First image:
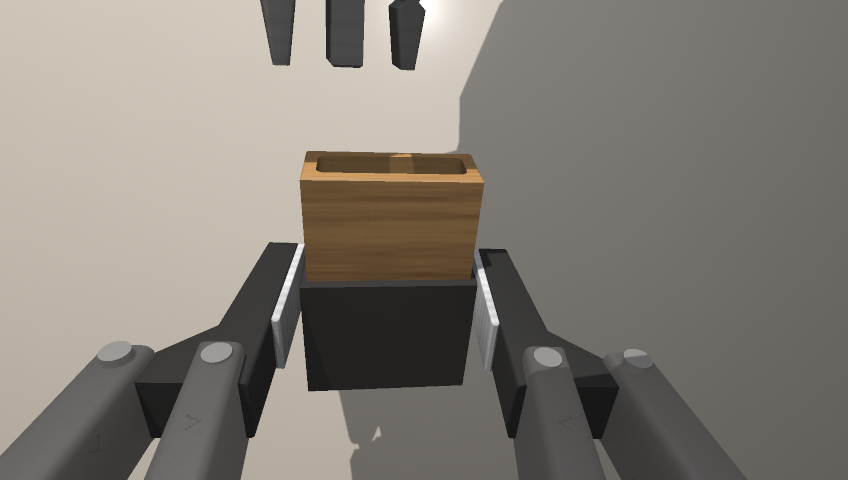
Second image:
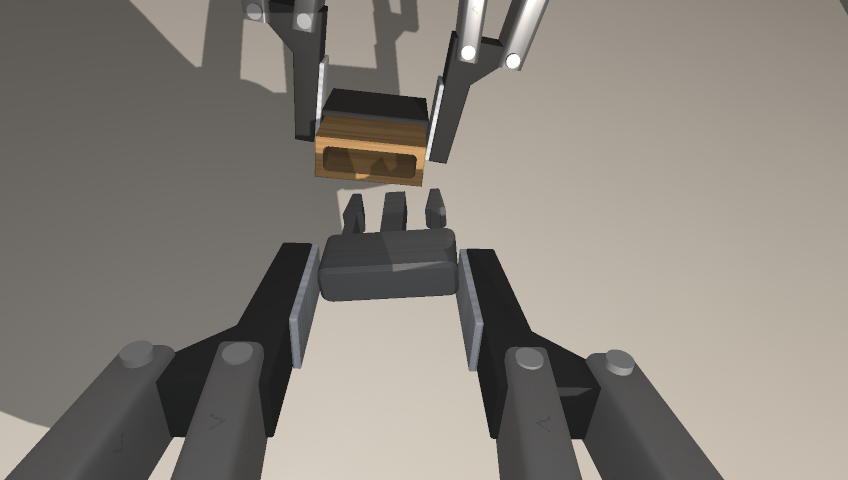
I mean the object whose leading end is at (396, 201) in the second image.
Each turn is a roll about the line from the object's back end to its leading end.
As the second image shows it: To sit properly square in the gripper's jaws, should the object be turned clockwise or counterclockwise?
clockwise
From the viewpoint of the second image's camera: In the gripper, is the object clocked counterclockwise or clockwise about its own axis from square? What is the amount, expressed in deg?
counterclockwise, 8°
